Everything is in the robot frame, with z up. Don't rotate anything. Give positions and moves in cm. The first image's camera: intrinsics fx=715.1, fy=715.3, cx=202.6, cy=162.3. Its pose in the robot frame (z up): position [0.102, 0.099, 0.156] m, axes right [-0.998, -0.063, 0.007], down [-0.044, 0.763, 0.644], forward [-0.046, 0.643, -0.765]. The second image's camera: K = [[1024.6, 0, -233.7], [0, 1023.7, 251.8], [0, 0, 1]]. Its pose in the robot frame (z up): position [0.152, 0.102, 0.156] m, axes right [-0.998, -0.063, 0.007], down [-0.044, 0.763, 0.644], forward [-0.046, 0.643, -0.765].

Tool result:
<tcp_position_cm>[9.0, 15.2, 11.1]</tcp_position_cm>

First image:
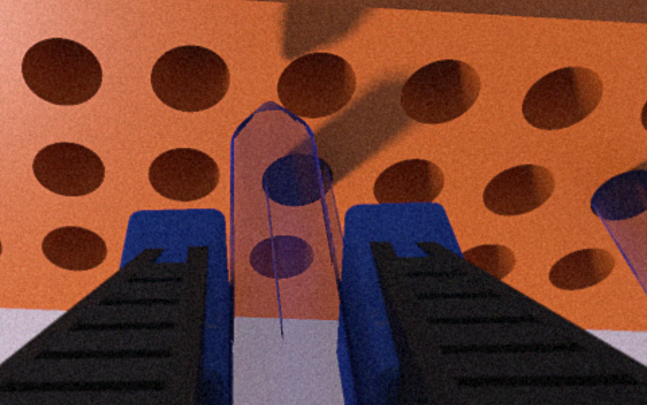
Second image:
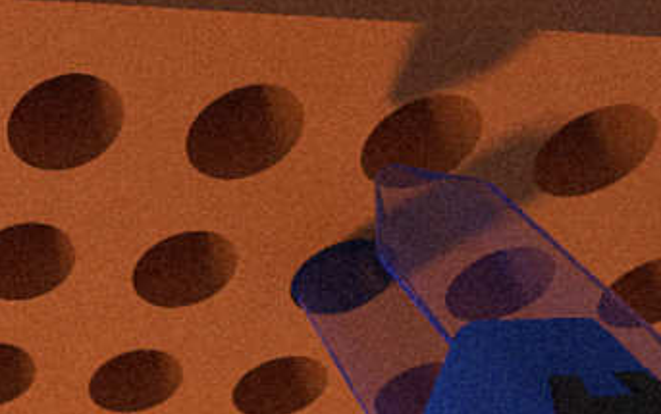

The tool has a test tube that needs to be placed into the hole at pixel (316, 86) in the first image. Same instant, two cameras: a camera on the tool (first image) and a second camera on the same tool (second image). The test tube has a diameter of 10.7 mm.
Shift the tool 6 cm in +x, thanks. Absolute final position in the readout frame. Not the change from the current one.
[15.0, 15.2, 11.1]
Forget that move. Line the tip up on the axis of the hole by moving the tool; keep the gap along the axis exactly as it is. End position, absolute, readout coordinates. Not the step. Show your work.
Now at [9.0, 15.2, 11.1]
Move by [-0.8, 0.1, 0.0]
x: 9.0 - 0.8 = 8.2
y: 15.2 + 0.1 = 15.3
z: 11.1 + 0.0 = 11.1
Answer: [8.2, 15.3, 11.1]
